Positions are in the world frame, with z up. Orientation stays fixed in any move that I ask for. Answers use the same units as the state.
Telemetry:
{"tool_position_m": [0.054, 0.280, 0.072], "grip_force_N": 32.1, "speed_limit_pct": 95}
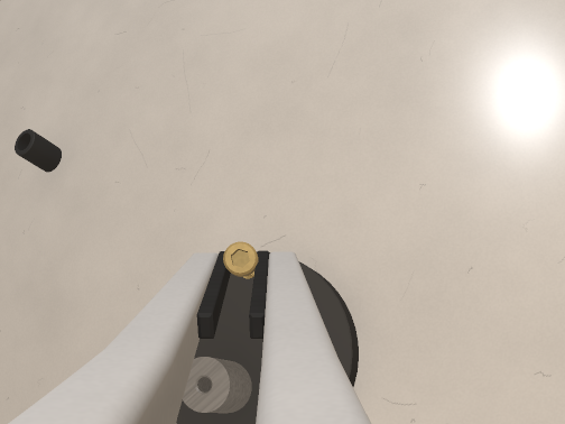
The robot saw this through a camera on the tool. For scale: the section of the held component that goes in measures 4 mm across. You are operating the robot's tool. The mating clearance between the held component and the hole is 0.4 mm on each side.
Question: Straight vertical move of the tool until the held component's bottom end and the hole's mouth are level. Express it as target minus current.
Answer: [0.000, 0.000, -0.039]
